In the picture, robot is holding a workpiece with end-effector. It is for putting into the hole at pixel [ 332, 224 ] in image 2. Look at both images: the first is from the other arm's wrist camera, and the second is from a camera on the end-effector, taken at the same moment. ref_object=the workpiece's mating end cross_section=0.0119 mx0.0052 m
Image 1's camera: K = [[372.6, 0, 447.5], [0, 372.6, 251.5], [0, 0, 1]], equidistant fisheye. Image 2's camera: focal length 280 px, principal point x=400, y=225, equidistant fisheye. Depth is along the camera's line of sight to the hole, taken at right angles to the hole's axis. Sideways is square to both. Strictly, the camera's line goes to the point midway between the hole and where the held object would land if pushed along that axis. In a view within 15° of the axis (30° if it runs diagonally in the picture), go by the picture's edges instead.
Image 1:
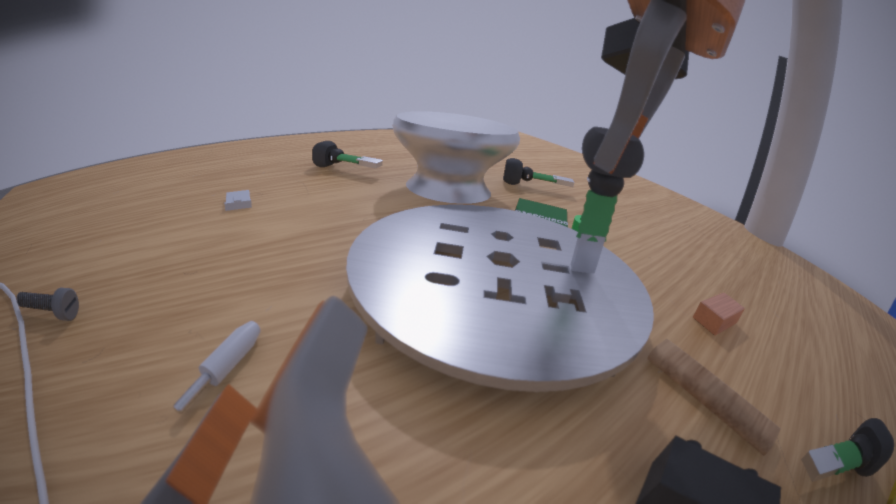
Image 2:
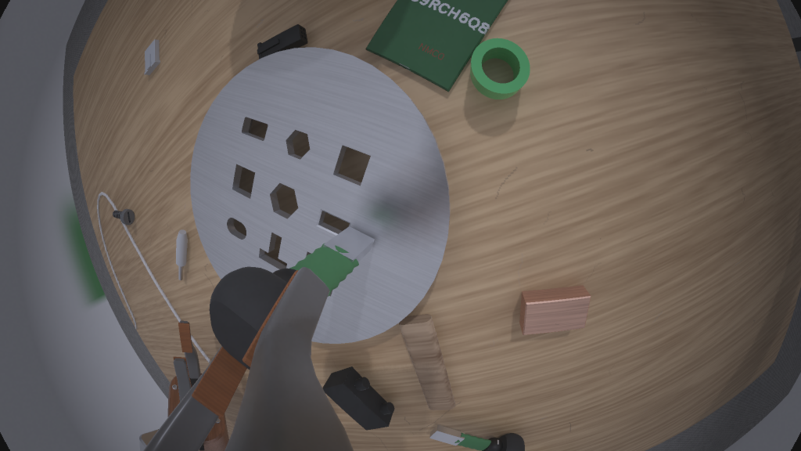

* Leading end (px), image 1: x=582, y=269
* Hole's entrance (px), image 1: x=556, y=267
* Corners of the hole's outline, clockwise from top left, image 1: x=542, y=262, x=568, y=266, x=570, y=273, x=543, y=269
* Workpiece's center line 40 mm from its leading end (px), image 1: x=602, y=194
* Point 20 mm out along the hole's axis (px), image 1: x=566, y=230
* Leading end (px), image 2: x=360, y=237
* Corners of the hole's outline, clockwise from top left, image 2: x=321, y=210, x=349, y=223, x=344, y=238, x=317, y=225
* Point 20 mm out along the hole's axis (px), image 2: x=309, y=239
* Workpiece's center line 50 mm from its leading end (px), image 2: x=284, y=302
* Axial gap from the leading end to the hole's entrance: 1.2 mm
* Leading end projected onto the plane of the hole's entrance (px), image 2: x=361, y=236
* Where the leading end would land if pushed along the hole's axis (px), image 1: x=581, y=271
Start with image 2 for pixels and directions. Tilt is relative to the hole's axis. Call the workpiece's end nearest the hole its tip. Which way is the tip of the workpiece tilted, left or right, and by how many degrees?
Right, 4 degrees
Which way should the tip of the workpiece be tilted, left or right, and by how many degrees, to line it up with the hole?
Left, 4 degrees
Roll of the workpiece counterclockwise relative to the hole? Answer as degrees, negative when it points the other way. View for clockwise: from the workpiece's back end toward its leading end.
-1
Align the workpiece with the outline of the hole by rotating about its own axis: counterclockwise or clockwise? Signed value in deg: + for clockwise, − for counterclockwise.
-1
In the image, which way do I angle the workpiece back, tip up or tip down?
Tip down
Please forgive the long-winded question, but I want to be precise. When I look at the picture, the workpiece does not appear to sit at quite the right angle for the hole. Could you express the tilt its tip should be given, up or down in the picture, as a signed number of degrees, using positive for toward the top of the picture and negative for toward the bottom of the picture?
-2°
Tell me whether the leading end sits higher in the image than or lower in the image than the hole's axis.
Lower
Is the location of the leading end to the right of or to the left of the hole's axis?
Right
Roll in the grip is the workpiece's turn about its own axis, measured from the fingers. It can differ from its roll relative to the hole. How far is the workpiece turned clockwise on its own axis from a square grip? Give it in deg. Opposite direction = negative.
-28
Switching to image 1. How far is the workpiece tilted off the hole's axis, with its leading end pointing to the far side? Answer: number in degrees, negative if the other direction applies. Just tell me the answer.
+4
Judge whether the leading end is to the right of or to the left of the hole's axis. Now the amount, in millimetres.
Right, 12.7 mm
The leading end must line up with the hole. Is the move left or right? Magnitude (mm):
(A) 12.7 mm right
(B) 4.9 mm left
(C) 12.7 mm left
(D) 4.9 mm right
C
